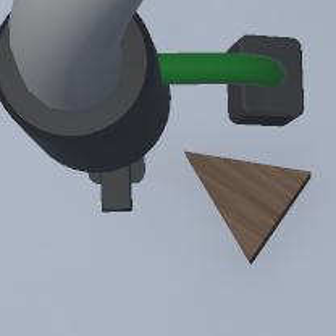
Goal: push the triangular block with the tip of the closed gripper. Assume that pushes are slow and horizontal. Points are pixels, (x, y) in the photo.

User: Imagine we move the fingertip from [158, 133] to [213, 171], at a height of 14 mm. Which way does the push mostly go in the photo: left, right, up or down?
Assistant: right

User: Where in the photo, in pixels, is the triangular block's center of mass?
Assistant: [248, 197]

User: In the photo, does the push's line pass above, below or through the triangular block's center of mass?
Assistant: Through it

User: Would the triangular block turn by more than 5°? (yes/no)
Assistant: no
